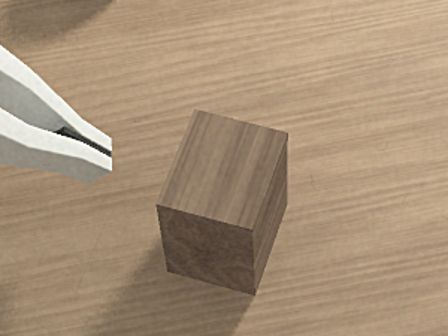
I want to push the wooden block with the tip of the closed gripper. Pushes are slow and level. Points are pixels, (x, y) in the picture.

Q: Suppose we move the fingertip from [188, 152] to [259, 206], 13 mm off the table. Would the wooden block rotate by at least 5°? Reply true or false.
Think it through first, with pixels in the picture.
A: In the picture, it goes mostly right.
The center of mass is at [225, 204]. Projected to the push's height, it's at [227, 226].
The push's line passes above the center of mass.
Pushing right, above the center of mass, turns it clockwise.
Answer: true
